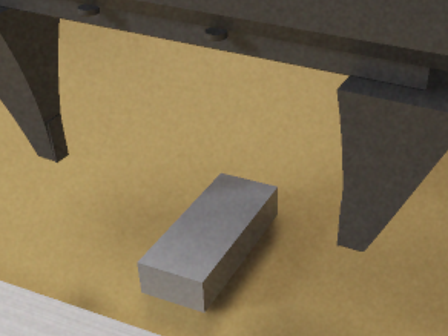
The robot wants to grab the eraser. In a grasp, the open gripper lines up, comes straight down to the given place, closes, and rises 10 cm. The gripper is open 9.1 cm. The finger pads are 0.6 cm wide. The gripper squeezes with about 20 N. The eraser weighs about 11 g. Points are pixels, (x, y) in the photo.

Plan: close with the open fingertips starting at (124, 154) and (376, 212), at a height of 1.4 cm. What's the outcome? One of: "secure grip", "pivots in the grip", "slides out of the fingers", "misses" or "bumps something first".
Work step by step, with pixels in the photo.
Way in: clear.
Between the pads: nothing. They close 0.3 cm short of it.
Answer: misses
